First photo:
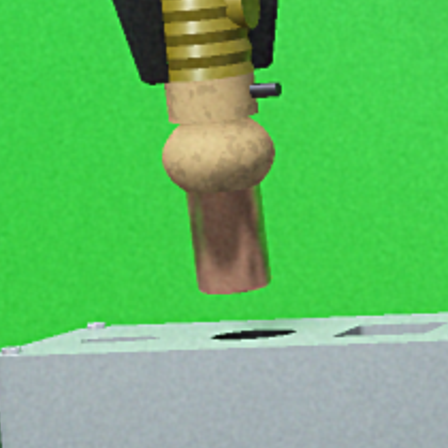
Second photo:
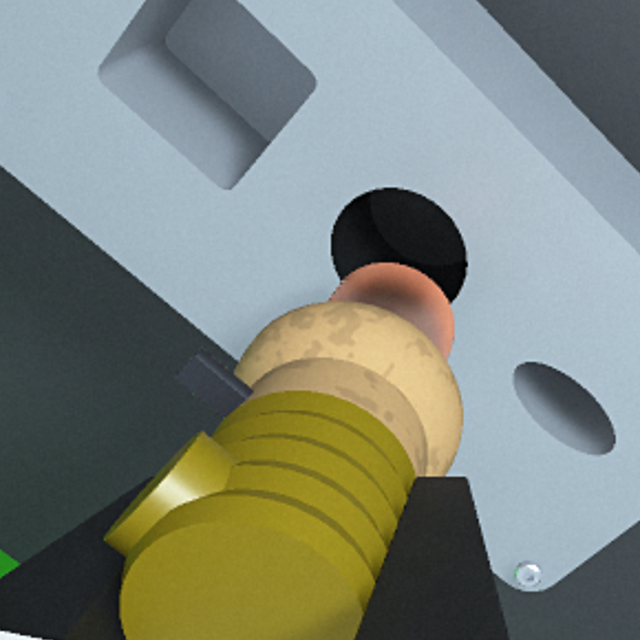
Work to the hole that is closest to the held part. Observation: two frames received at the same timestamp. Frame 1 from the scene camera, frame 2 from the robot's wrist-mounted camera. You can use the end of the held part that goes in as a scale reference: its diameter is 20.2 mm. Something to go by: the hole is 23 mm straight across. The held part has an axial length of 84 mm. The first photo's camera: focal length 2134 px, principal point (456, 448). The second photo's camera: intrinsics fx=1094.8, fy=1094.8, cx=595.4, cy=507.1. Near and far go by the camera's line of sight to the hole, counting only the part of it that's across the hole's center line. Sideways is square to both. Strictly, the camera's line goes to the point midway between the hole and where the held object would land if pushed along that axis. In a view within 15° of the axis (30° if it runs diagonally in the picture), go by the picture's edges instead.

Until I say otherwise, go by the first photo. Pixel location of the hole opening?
(253, 334)
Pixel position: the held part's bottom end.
(235, 286)
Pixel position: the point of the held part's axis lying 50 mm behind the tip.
(212, 101)
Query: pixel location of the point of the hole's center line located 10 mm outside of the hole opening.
(250, 297)
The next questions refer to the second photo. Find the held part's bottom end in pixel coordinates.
(392, 323)
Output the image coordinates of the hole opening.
(398, 256)
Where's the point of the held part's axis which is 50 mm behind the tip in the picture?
(324, 463)
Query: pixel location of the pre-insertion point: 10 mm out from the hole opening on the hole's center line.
(384, 279)
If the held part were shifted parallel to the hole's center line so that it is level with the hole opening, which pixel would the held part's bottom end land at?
(410, 291)
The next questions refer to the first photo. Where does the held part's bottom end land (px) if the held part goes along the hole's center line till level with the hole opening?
(238, 333)
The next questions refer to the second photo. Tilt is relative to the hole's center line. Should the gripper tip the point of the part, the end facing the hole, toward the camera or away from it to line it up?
Toward the camera
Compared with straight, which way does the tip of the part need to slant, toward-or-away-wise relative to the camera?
Toward the camera
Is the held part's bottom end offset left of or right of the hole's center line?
right
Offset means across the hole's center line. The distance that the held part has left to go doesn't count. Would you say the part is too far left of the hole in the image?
No
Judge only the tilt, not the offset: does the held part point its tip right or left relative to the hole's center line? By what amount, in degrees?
left, 1 deg
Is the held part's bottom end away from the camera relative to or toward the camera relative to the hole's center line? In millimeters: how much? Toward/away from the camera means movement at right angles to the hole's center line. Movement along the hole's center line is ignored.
away, 4.3 mm
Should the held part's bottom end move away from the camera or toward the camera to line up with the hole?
toward
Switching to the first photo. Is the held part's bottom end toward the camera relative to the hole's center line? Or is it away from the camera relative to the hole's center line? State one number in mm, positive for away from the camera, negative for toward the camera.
5.0
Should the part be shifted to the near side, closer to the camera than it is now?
Yes
